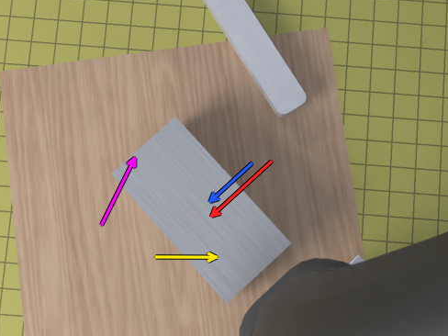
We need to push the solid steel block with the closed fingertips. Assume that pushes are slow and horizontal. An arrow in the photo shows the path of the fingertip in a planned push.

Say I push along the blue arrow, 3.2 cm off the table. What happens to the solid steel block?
It slides along with almost no turn.
